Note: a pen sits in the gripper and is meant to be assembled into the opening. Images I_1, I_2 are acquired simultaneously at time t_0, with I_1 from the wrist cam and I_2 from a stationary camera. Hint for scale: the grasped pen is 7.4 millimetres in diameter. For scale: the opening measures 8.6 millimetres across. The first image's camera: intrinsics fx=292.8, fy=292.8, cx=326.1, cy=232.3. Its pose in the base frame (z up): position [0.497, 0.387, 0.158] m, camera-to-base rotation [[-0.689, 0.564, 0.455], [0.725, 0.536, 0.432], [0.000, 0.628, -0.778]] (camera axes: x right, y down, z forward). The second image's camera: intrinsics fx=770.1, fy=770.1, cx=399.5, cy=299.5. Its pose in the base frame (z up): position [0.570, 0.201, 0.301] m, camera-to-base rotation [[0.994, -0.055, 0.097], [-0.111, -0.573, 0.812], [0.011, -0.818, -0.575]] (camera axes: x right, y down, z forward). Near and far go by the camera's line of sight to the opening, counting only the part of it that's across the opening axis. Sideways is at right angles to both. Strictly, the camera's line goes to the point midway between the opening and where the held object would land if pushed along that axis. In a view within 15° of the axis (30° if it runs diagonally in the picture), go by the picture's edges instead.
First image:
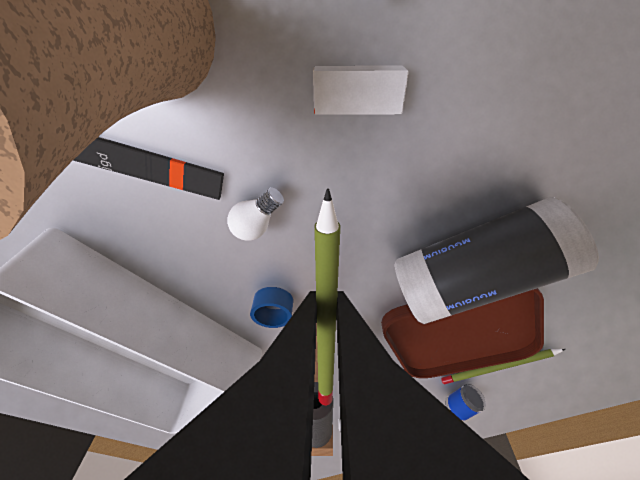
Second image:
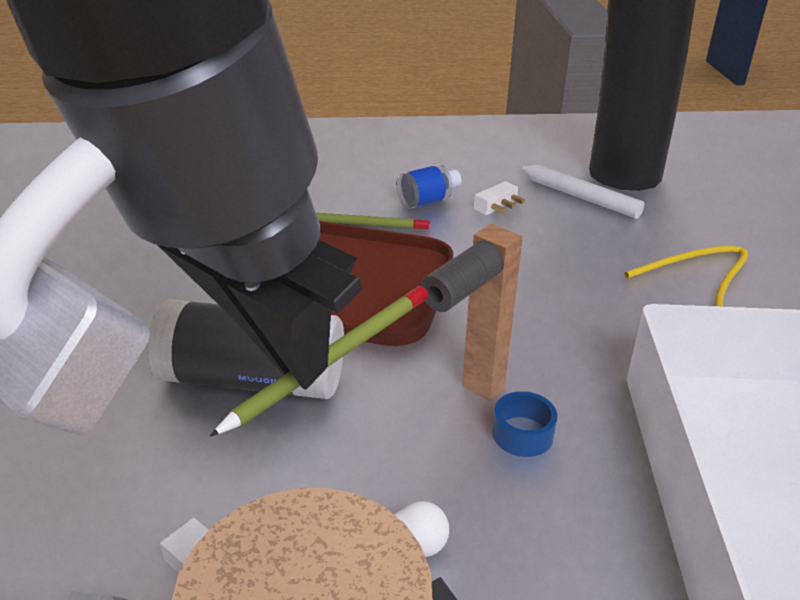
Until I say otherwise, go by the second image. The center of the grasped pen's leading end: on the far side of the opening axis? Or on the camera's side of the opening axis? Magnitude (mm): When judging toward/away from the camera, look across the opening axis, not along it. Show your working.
The second image: leading end at (423, 292), opening at (435, 294)
The first image: leading end at (325, 398), opening at (315, 400)
Let g be the gap along the axis, d the offset away from the second image's camera, and s the offset downward in the second image
s ≈ -4.2 mm
In the second image it looks 4.2 mm out along the axis: 0.75 g + 0.66 d + 0.01 s = 4.2
In the first image it looks 5.5 mm across the axis (right is positive): 0.72 d - 0.69 s = 5.5
Solving: g = 2.5 mm, d = 3.6 mm
=> 3.6 mm to the far side
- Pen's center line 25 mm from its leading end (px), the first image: (325, 376)
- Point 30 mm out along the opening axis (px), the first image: (313, 373)
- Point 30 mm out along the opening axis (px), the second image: (394, 322)
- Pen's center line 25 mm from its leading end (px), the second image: (388, 315)
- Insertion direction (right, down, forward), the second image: [0.64, -0.43, 0.63]
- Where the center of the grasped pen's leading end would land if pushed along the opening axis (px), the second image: (426, 289)
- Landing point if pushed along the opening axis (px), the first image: (325, 400)
